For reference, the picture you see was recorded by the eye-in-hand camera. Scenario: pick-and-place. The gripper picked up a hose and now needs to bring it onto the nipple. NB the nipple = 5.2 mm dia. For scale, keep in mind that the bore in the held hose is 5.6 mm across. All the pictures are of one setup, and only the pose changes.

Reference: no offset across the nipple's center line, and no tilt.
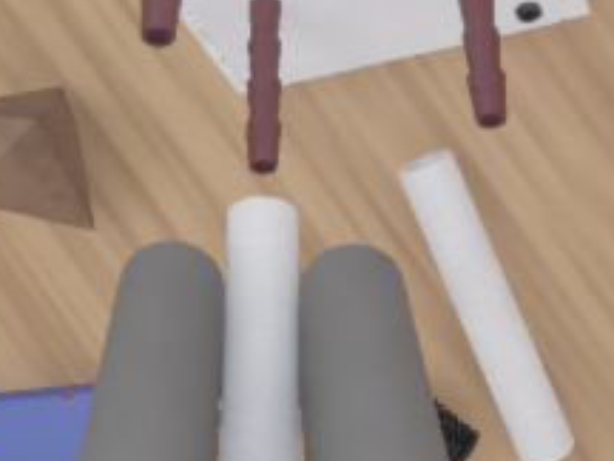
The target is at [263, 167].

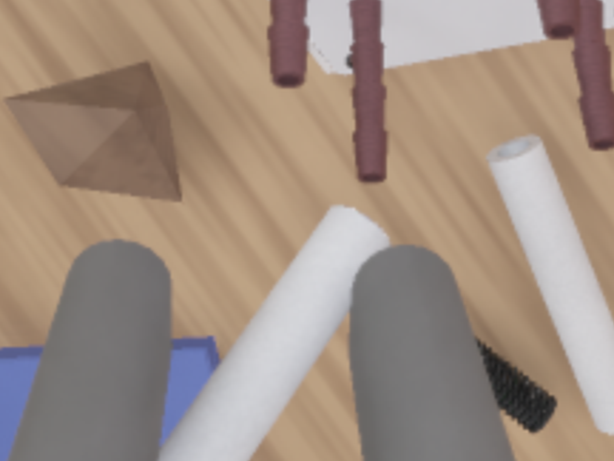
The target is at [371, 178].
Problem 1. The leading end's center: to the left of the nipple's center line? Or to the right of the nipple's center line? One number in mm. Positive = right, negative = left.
-1.6

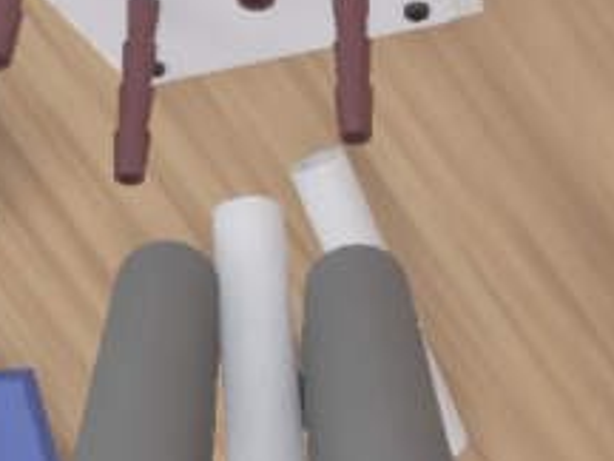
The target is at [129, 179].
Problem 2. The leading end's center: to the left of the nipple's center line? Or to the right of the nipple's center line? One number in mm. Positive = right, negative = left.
+16.0

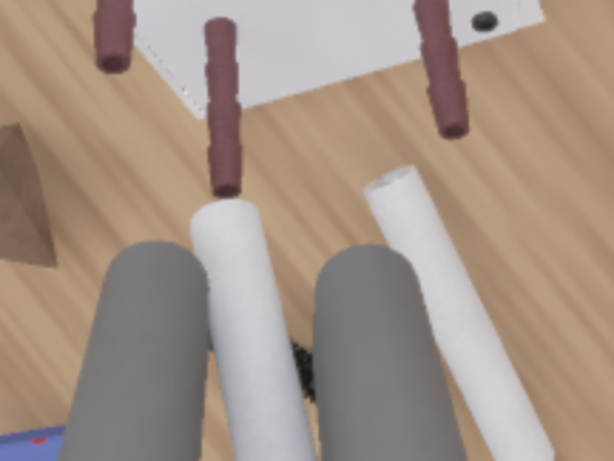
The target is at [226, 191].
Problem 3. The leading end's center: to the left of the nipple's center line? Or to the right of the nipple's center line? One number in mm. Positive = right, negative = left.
-0.5

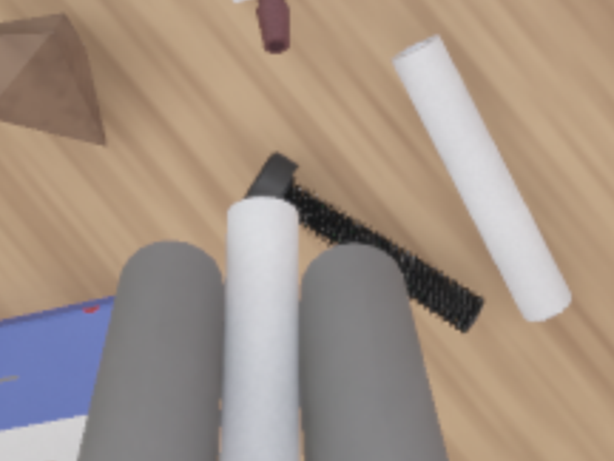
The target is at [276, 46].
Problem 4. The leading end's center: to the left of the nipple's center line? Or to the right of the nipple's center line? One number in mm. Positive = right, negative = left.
-4.5
